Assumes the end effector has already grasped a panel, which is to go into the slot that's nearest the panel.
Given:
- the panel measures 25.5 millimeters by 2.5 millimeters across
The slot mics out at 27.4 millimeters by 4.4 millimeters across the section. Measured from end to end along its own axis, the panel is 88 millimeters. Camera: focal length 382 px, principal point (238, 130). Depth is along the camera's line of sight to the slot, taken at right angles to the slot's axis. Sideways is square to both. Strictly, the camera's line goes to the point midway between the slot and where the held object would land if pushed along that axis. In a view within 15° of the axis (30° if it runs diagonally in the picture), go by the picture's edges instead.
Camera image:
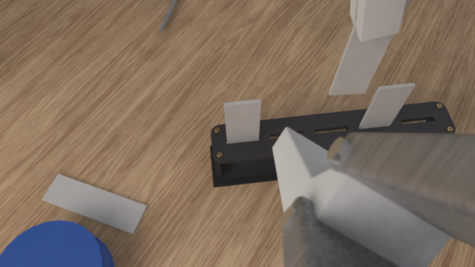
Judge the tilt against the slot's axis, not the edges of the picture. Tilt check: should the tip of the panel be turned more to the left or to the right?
right
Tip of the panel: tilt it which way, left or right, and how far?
2° to the right
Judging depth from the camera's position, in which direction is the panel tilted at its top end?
Away from the camera's position
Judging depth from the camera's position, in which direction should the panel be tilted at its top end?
Toward the camera's position
